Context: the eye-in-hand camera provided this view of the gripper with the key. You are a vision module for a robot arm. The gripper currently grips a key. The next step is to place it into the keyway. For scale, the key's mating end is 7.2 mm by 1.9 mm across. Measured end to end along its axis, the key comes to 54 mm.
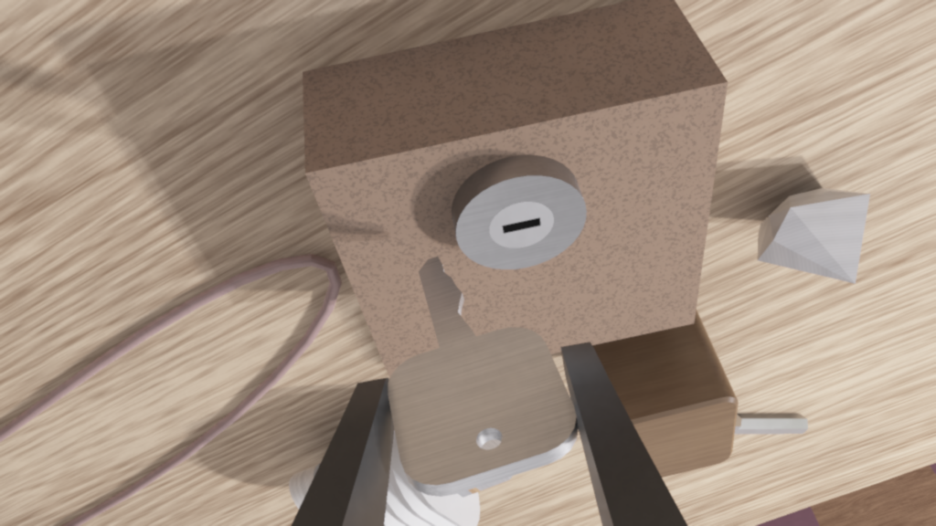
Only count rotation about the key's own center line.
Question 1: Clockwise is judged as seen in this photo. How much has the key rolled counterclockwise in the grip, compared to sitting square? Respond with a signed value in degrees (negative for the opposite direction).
+1

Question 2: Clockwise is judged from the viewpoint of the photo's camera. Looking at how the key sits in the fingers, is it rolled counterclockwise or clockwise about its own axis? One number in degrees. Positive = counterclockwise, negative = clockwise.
+1
